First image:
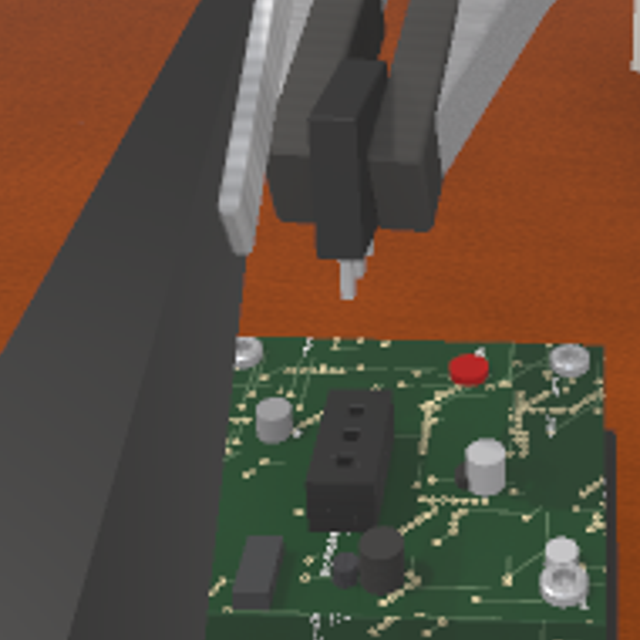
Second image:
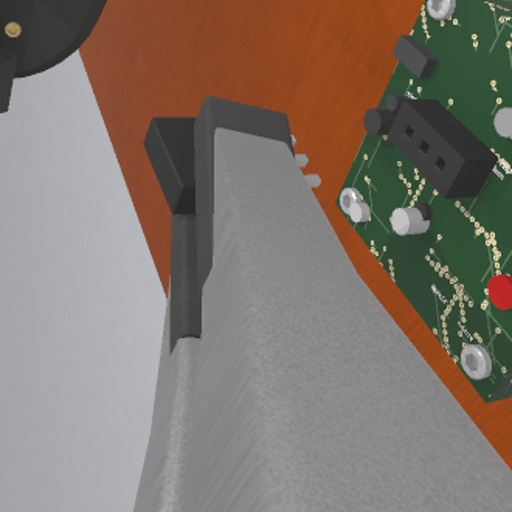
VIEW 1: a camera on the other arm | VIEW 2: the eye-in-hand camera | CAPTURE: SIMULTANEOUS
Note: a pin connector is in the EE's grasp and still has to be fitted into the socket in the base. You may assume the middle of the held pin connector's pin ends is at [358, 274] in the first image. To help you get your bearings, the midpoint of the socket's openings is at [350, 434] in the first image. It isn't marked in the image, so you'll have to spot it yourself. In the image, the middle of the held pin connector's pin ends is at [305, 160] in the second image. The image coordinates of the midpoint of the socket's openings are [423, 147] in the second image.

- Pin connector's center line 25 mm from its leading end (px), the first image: [349, 108]
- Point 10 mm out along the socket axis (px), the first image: [348, 375]
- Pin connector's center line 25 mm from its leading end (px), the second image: [178, 164]
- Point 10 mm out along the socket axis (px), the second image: [382, 148]
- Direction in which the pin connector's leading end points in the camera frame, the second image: [0.89, 0.02, 0.45]
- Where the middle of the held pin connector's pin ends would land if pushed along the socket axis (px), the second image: [419, 155]
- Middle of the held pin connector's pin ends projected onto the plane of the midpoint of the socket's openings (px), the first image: [365, 434]

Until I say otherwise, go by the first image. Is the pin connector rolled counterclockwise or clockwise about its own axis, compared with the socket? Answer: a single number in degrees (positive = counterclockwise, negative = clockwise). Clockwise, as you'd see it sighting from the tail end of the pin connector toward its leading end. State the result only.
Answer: -6

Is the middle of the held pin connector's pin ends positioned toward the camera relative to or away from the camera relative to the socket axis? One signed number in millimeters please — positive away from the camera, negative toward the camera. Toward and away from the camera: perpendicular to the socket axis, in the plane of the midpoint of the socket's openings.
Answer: -0.4

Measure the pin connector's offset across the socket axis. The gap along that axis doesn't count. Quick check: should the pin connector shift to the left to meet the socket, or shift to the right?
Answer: It should shift to the left.

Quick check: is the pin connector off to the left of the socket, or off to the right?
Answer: It's off to the right.
